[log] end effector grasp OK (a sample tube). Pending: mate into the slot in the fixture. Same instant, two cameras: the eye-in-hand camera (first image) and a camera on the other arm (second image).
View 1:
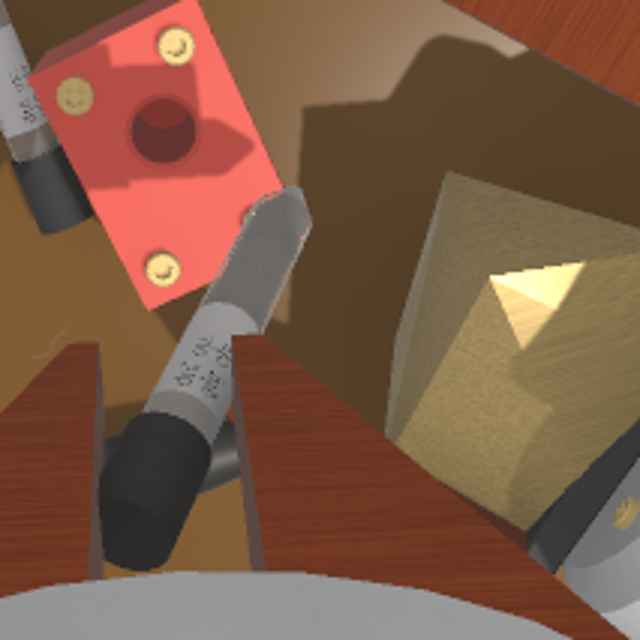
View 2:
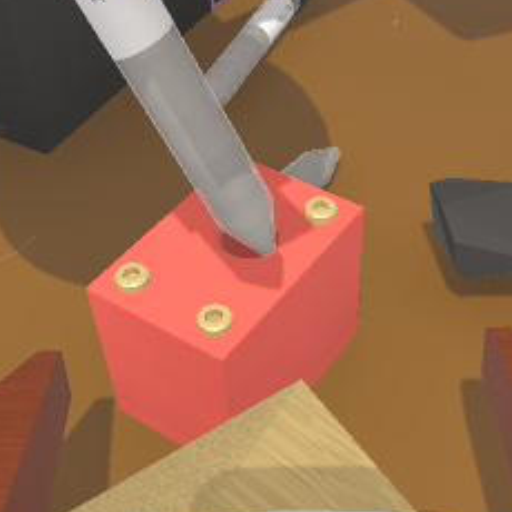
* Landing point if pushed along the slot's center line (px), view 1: (285, 171)
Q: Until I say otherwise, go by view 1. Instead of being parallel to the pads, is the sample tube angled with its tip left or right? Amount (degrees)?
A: Right, 20.6°
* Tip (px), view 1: (294, 192)
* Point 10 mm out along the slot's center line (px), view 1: (163, 145)
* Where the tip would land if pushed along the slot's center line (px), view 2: (272, 317)
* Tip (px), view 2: (269, 251)
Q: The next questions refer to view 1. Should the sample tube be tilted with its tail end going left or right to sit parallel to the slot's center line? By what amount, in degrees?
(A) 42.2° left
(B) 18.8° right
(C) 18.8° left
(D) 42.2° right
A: B
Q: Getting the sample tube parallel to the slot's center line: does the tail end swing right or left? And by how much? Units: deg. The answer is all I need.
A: Right, 18.8°
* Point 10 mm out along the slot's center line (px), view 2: (245, 188)
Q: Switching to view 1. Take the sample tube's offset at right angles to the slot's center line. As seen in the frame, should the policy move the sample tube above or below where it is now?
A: Above
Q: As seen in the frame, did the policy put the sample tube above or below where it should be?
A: Below
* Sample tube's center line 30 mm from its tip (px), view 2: (163, 74)
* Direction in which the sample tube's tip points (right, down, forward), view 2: [0.44, 0.67, 0.59]
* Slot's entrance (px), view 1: (163, 132)
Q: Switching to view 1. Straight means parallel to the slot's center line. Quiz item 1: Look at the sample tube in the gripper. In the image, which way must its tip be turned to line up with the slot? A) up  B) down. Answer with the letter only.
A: B
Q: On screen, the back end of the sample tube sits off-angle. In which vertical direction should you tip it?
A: Up
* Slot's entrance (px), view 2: (249, 234)
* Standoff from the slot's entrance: 14.4 mm
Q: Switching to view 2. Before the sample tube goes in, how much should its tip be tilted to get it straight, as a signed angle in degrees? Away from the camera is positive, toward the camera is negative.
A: +10.2°
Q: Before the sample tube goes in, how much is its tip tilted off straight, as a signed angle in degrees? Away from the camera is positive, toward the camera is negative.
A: -10.2°
